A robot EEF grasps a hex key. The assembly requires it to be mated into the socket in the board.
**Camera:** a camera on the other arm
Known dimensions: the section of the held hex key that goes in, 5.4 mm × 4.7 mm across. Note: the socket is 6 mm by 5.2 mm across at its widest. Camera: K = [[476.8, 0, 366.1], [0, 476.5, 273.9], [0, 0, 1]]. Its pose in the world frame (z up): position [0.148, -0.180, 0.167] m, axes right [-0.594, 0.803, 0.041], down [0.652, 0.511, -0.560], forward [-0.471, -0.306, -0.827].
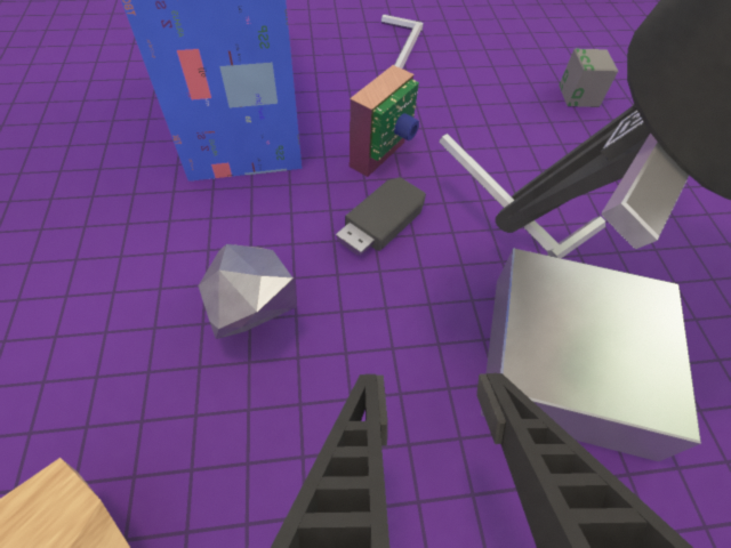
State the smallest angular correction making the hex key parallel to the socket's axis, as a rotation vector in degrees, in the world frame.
[6, 0, 18]
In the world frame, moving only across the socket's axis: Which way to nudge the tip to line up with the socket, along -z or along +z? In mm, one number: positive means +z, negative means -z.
-6.4
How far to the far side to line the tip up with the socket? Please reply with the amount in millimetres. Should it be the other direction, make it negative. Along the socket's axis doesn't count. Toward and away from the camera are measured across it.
6.5
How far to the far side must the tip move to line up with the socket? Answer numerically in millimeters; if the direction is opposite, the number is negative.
6.5
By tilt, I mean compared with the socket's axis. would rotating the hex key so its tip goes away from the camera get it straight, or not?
no
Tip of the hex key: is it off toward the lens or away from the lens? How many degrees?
Away from the lens, 10°
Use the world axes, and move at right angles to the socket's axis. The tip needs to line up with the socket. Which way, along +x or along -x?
-x
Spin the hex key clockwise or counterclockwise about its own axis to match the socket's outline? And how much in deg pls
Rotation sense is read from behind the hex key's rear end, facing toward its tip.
Unclear from this view: somewhere between 20° clockwise and 22° counterclockwise. A closer look or another angle would help.
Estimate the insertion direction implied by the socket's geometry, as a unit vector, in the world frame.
[0.00, -1.00, 0.00]
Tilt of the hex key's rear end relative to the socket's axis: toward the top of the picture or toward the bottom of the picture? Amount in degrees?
down, 16°
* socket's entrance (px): x=413, y=130
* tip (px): x=443, y=138
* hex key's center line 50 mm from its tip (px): x=522, y=217
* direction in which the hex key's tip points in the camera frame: [-0.58, -0.74, 0.36]
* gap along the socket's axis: 16.8 mm
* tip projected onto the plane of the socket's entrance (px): x=411, y=122
